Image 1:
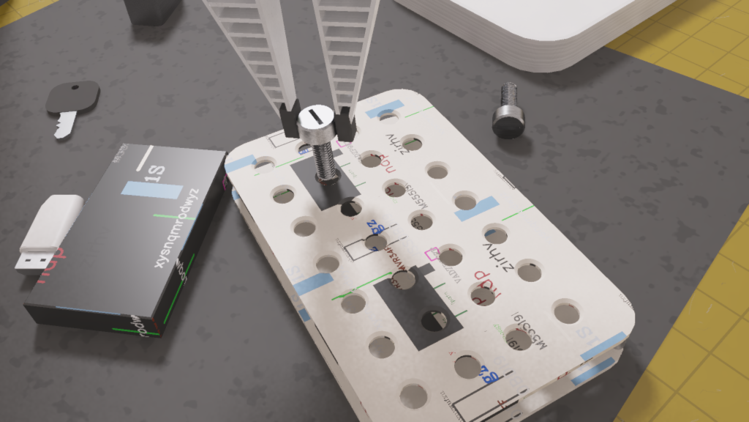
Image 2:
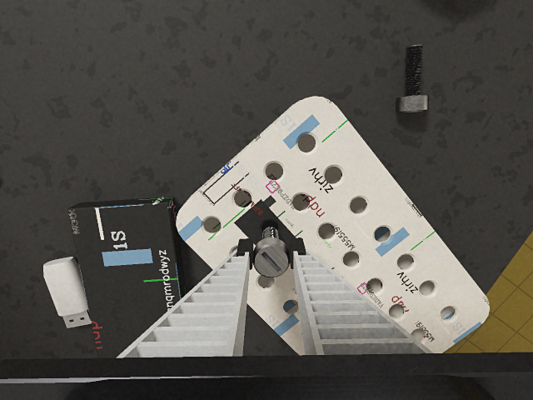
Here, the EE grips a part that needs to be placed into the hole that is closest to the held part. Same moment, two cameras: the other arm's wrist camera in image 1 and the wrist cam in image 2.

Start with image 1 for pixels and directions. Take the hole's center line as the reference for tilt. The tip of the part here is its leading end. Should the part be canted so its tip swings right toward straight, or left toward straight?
Left
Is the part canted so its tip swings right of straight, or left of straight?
Right
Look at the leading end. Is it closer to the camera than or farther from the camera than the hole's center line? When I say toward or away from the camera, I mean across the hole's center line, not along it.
Closer
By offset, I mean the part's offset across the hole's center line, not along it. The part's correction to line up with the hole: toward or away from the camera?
Away
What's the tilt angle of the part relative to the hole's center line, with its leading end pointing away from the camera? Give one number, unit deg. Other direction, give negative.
+1
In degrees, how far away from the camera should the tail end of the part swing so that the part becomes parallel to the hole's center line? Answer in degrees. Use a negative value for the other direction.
+1
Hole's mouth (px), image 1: [328, 176]
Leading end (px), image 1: [326, 173]
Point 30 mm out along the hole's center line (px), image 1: [321, 119]
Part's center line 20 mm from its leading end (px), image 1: [319, 137]
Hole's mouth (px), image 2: [270, 229]
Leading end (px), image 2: [270, 233]
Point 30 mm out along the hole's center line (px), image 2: [273, 252]
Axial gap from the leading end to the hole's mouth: 2.7 mm
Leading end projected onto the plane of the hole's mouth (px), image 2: [270, 232]
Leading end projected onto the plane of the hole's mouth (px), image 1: [327, 178]
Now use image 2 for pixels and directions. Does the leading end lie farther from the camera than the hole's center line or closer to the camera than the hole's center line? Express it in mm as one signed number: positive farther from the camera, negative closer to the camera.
+1.5
